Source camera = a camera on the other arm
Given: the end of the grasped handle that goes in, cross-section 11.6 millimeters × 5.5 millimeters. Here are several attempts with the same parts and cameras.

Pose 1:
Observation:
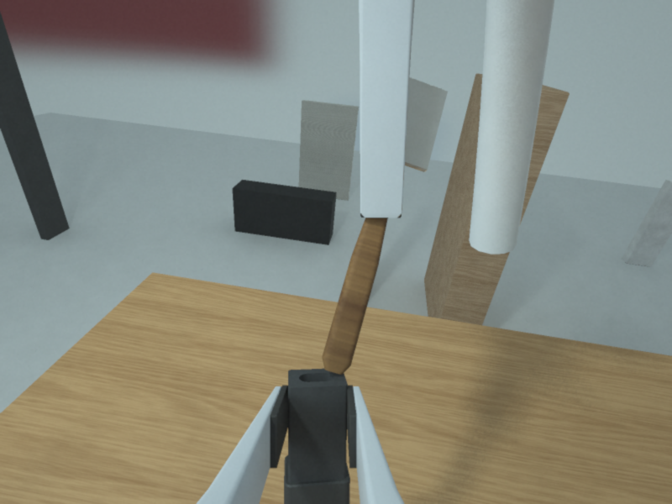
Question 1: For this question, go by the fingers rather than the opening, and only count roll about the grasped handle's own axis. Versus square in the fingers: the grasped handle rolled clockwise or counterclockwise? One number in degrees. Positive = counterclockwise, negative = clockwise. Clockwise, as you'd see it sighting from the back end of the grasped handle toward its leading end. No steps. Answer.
9

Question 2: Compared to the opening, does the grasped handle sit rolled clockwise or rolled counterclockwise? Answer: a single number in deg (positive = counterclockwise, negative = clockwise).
-1

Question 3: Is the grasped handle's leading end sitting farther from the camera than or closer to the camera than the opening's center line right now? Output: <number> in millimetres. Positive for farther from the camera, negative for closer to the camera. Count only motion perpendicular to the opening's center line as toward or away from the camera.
1.0

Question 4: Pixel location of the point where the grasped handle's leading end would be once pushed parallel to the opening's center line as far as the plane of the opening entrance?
(333, 376)

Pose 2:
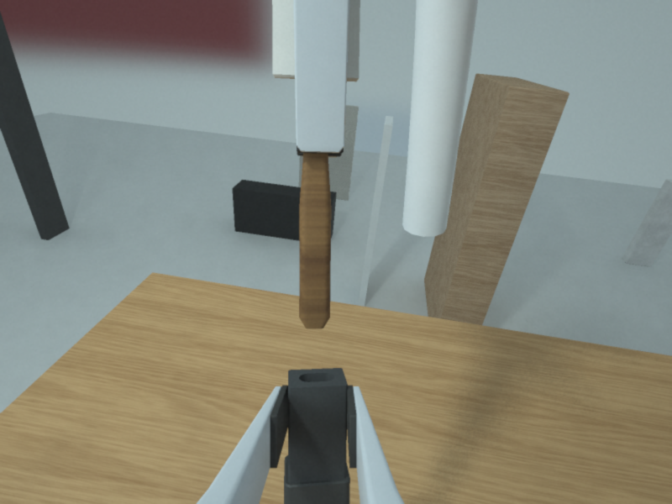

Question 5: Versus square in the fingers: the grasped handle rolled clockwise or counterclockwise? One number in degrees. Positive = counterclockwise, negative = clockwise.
0

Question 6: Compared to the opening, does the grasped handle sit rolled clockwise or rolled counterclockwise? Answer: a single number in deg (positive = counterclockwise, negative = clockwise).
-2

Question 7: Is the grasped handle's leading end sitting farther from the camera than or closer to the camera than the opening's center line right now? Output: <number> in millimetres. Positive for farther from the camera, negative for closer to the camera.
1.4

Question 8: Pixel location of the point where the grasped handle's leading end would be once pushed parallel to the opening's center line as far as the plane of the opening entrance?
(314, 375)

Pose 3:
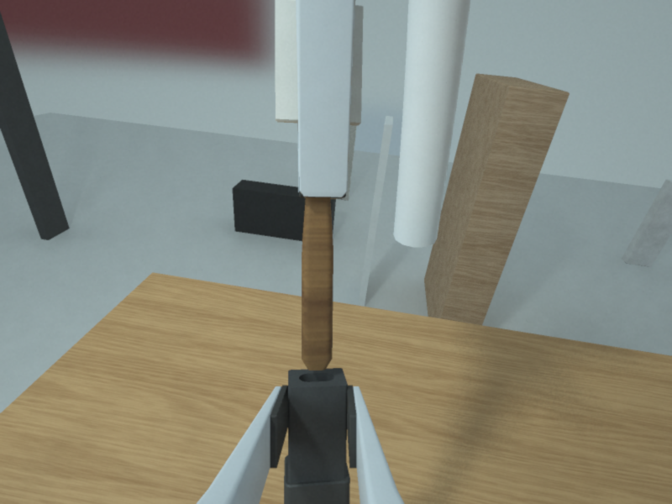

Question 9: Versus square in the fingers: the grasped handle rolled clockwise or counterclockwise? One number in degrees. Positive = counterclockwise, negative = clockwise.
0

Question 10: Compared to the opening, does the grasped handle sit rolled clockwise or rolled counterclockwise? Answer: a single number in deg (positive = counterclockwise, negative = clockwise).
0

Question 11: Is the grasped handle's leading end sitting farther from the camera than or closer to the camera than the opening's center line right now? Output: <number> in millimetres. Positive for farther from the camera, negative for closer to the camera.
0.0

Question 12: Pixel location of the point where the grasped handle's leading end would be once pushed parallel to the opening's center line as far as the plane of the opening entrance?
(316, 377)

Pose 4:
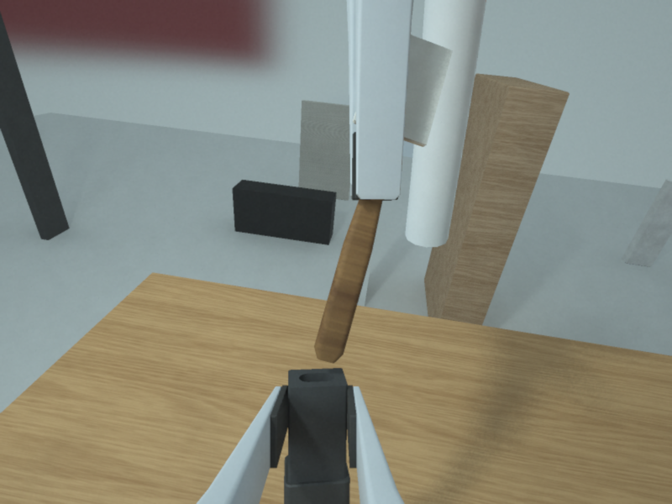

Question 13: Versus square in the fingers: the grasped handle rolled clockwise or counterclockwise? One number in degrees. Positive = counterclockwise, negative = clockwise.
-1

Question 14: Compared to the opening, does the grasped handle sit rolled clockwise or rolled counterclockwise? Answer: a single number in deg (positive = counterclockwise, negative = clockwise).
0

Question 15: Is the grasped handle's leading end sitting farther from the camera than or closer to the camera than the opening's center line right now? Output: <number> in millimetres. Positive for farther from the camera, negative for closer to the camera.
0.5

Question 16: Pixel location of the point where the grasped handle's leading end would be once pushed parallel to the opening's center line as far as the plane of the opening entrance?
(325, 376)

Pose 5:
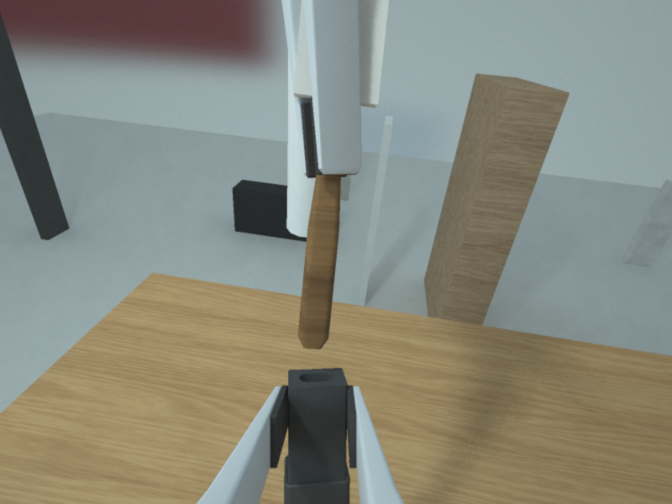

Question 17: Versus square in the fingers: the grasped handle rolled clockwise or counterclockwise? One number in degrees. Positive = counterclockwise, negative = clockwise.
-23

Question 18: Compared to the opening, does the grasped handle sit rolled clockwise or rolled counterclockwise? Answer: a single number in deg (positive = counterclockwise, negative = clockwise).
-1

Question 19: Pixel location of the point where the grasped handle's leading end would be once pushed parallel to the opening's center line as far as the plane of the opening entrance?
(312, 377)

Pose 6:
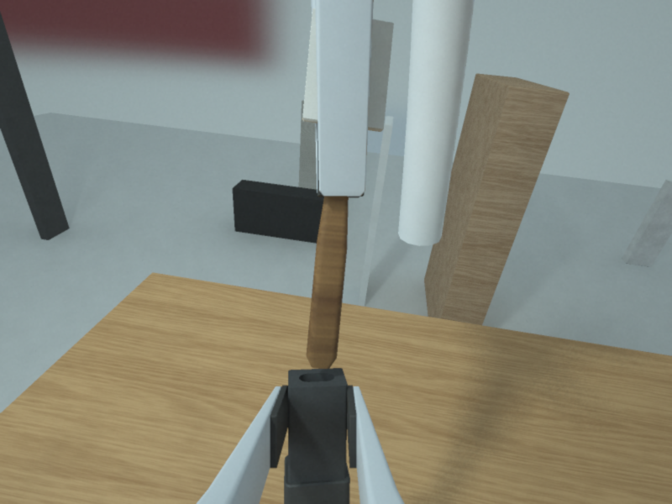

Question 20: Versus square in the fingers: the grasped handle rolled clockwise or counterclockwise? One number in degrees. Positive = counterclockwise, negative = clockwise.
1

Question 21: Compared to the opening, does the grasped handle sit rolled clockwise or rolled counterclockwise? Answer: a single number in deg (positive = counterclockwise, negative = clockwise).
1

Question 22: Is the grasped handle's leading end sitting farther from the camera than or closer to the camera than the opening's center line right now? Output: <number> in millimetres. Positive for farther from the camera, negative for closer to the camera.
-1.2

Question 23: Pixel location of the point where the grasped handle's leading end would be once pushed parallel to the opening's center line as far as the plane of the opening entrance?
(320, 378)

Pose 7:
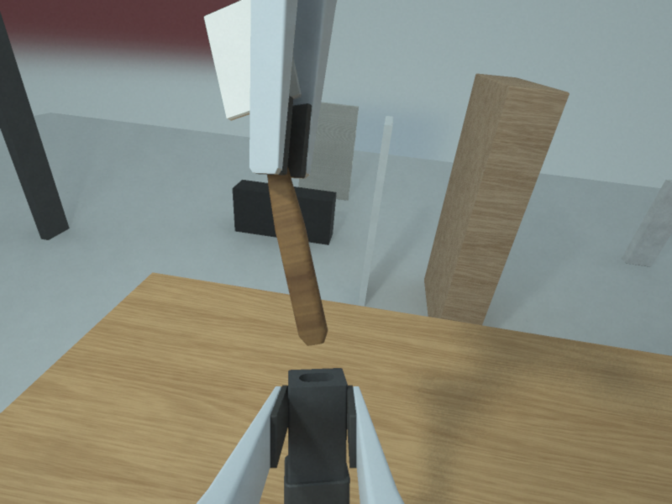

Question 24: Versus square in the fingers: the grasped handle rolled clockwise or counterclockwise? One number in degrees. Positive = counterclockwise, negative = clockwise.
26

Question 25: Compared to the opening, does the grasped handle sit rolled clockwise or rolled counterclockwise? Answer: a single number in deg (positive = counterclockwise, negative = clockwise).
-21

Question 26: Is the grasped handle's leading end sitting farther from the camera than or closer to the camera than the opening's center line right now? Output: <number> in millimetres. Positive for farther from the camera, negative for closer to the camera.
0.7

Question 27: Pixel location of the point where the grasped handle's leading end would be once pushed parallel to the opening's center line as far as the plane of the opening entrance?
(315, 376)

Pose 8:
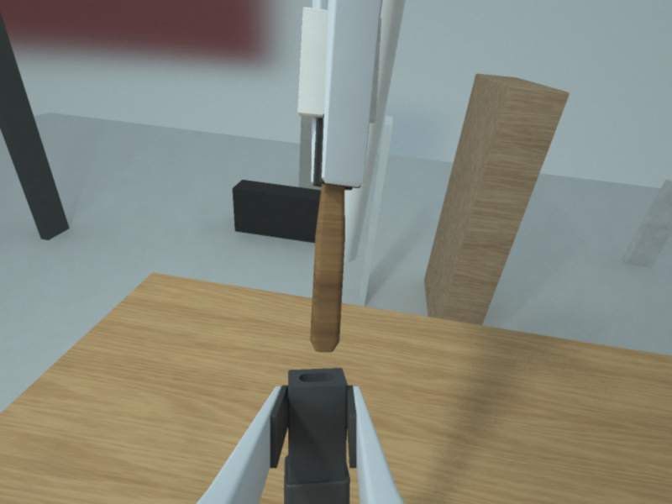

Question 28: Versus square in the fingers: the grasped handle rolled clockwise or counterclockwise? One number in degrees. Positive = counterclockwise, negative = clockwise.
-15

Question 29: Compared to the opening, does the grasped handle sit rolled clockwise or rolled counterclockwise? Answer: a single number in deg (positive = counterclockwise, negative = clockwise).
1

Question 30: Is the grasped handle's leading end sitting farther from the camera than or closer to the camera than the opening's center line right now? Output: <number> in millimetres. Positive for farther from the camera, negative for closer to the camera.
5.0

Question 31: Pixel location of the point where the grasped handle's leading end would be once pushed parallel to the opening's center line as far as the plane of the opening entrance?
(324, 371)
